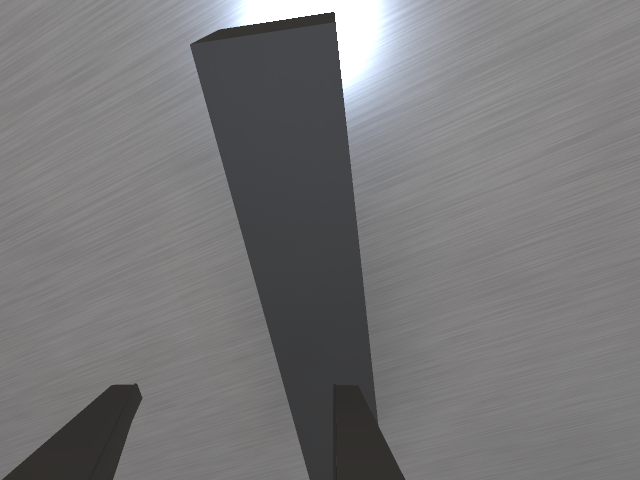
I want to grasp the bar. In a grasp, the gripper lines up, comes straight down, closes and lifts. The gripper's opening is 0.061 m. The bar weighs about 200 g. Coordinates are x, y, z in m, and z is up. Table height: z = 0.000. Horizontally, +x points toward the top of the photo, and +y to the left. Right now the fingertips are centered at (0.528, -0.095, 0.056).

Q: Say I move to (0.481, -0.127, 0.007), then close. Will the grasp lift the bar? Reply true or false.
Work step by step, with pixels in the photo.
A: Open fingertips: (269, 371) and (399, 371)
Their height above the table: 0.007 m
Way in: clear.
The fingers overlap it by 0.024 m from their tips.
Width at the pads: 0.036 m
Once gripped, the pads press on it about 5° from head-on.
Weight: about 200 g
Center of mass: (319, 304), 0.049 m horizontally from the middle of where it's gripped
The pads can hold that.
Answer: true

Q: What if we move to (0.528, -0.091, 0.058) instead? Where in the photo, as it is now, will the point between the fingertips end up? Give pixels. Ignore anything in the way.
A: (222, 397)

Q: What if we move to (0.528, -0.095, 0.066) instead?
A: (229, 418)

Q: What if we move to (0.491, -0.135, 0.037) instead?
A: (356, 415)

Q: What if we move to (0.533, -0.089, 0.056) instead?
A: (215, 380)

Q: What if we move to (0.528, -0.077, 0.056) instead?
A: (180, 389)

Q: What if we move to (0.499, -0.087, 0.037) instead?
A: (234, 399)

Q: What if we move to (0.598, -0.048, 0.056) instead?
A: (1, 188)
